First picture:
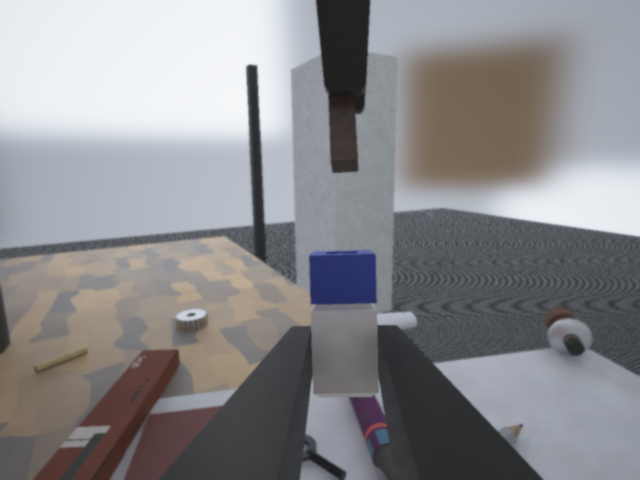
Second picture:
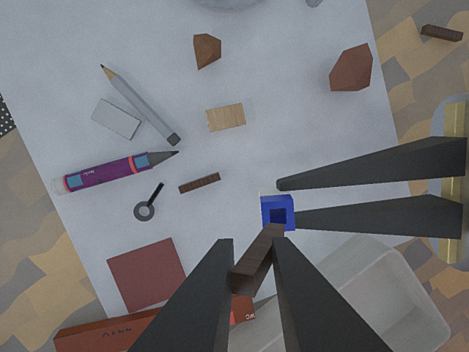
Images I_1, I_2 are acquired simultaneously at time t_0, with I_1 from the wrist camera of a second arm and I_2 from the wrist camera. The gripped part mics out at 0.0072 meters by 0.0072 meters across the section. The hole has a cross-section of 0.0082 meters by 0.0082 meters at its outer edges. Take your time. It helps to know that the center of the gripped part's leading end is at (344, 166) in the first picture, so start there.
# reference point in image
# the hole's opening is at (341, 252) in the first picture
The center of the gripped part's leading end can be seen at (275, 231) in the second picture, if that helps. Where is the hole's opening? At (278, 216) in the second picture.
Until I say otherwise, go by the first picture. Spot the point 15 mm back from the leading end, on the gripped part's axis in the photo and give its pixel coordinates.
(342, 118)

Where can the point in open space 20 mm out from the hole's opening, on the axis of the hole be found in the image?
(339, 176)

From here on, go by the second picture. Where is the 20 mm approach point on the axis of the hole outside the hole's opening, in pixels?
(282, 231)

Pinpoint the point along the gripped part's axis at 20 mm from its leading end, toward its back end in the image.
(262, 253)

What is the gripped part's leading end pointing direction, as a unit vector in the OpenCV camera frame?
[0.36, -0.21, 0.91]

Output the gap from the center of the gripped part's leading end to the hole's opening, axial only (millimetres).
23.0

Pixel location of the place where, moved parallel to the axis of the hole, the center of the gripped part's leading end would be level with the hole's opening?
(271, 214)

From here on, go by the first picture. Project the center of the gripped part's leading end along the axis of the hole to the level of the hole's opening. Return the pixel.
(347, 251)

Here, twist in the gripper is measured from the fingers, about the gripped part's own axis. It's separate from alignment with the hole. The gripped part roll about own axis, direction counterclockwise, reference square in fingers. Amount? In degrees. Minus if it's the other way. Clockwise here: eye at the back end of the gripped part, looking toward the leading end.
0.3

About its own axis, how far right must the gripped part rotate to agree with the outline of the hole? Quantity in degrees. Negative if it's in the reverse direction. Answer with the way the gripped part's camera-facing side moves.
3.3

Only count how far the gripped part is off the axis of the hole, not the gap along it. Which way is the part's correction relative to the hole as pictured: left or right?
Left

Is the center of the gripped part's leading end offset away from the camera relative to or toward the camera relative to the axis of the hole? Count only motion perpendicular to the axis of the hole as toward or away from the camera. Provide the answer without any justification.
away

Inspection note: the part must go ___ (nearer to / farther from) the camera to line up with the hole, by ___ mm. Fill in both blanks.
Nearer to, 3.3 mm

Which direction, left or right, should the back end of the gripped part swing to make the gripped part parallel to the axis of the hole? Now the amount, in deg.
1.0 degrees right

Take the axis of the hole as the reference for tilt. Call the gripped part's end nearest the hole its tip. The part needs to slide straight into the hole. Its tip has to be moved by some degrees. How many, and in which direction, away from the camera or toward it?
19.4 degrees, away from the camera.

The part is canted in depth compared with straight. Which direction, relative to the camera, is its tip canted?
Toward the camera

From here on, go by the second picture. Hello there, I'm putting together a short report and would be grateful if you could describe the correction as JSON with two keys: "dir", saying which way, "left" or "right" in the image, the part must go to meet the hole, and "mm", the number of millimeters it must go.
{"dir": "right", "mm": 2.9}

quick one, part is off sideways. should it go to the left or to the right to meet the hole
to the right

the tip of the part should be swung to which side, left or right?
left

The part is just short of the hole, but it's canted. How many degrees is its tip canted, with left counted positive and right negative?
-19.2°
